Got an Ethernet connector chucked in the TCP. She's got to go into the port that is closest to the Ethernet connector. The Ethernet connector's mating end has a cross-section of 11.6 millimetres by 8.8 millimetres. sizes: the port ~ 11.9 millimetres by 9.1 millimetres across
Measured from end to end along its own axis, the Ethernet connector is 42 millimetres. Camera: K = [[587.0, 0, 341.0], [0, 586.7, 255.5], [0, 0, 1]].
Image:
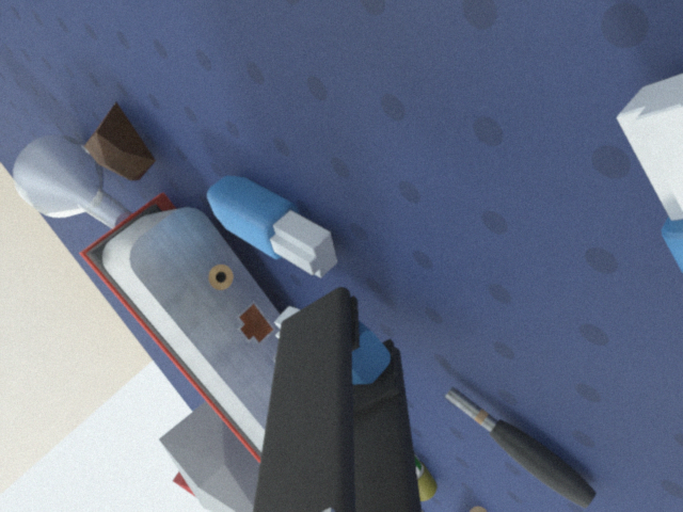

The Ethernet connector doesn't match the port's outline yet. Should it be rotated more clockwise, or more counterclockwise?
It should be rotated more clockwise.

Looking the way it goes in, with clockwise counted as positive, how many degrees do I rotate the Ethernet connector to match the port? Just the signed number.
+4

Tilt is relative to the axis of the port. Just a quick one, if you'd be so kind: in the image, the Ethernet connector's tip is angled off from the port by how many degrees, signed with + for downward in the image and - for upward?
-4°

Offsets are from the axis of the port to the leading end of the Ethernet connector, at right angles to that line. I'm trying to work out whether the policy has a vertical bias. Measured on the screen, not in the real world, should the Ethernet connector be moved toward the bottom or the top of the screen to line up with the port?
Bottom

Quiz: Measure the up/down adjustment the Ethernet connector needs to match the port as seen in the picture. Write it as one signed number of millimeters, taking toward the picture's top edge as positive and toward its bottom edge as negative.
-1 mm

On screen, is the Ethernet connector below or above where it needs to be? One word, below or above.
above
